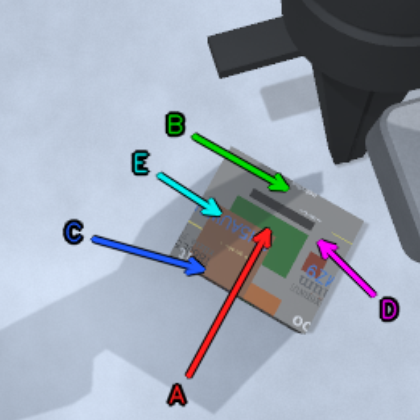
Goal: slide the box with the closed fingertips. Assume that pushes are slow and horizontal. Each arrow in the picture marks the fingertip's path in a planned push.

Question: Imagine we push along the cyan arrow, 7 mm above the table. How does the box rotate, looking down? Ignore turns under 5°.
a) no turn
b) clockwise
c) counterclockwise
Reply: a
